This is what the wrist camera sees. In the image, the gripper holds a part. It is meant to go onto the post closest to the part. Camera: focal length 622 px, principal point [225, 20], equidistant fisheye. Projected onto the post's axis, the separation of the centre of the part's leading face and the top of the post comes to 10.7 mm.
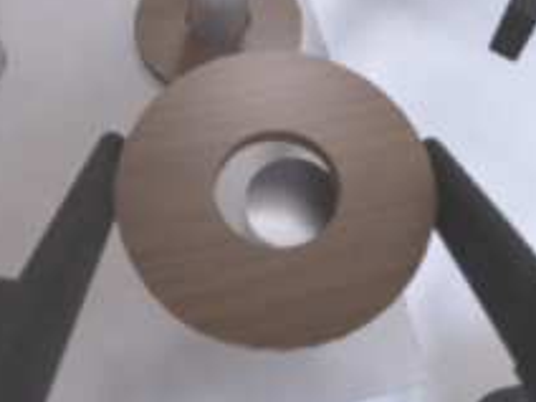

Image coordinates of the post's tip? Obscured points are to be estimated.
[293, 202]
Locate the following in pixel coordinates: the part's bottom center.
[276, 196]
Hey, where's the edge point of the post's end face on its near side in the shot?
[281, 247]
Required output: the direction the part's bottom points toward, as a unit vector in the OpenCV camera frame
[0.00, 0.60, 0.80]
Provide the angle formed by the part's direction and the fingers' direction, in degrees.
46
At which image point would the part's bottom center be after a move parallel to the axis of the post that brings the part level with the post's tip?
[271, 216]
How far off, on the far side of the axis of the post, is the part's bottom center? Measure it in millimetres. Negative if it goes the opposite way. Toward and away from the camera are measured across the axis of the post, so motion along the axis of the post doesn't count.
-3.8
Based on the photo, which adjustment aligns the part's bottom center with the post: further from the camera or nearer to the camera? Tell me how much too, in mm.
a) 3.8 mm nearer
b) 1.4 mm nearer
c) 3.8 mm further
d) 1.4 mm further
c
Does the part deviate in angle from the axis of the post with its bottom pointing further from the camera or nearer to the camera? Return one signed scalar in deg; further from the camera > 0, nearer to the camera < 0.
0
